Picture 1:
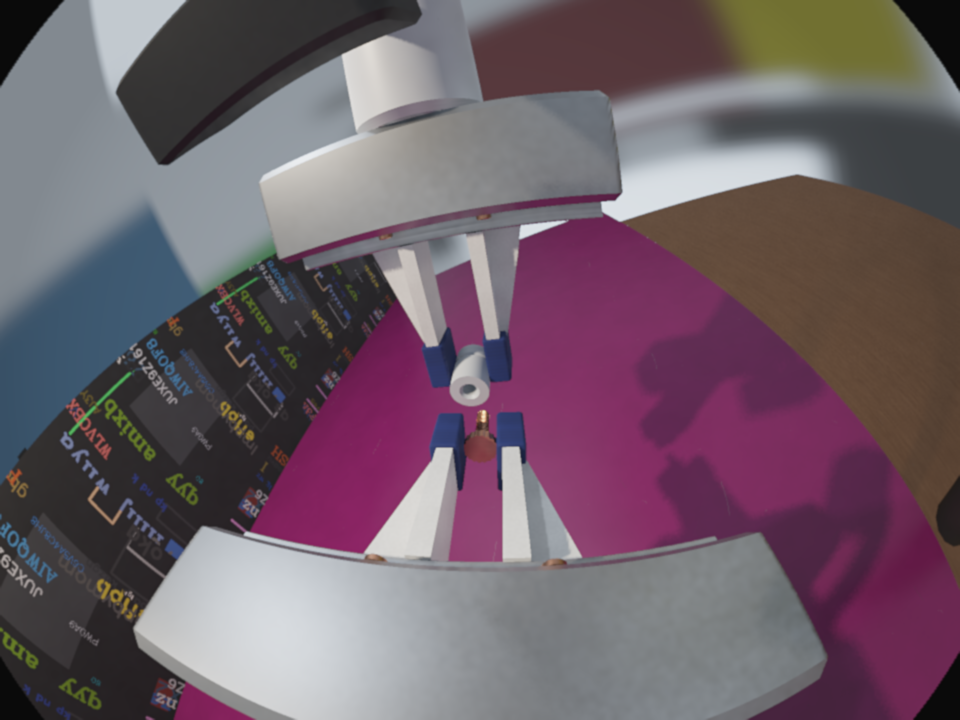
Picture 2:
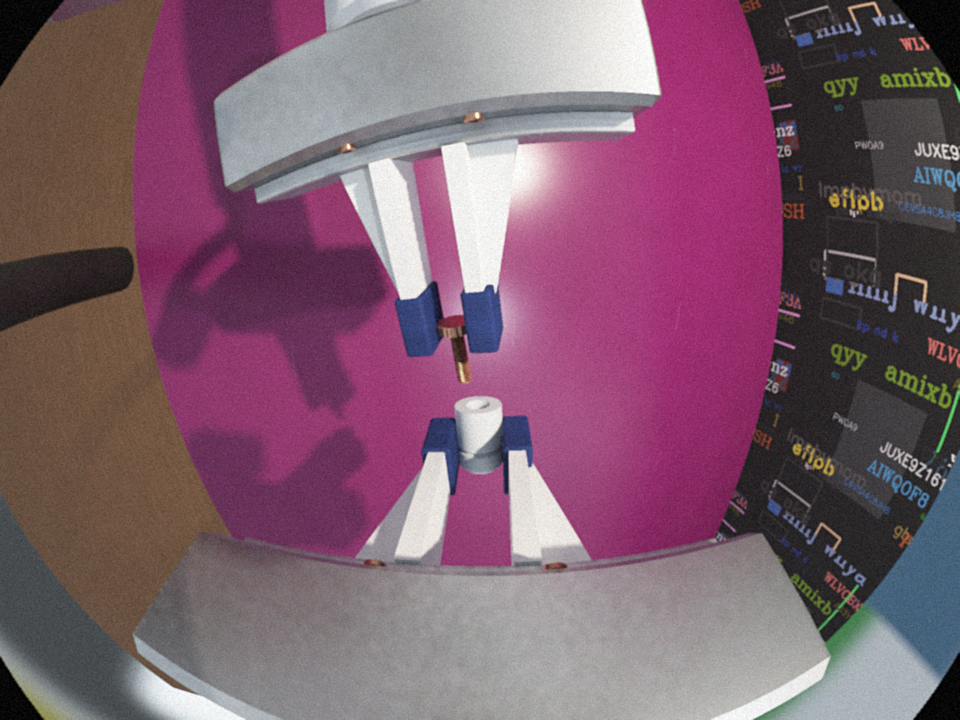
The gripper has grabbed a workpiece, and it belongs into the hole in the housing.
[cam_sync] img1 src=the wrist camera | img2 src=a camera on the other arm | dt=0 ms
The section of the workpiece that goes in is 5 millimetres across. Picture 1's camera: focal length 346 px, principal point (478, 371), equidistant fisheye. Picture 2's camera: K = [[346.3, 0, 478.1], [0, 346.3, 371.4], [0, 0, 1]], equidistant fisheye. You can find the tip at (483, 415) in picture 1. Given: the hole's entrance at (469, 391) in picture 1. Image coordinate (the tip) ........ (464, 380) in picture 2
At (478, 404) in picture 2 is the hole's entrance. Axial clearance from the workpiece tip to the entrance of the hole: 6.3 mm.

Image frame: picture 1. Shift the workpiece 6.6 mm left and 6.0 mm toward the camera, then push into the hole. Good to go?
Not yet. Swing the workpiece's tail end 14° away from the camera, pivoting on its tip. Then make that move, and guide it straight in.
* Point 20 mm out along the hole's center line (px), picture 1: (463, 428)
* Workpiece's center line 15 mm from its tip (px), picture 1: (481, 437)
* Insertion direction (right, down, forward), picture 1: [0.08, -0.61, 0.79]
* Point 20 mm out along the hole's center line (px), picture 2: (474, 346)
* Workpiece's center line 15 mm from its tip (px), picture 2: (458, 341)
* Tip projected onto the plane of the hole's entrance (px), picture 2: (466, 396)
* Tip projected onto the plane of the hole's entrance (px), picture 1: (484, 404)

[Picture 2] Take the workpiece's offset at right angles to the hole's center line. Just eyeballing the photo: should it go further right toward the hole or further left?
It should go further right.
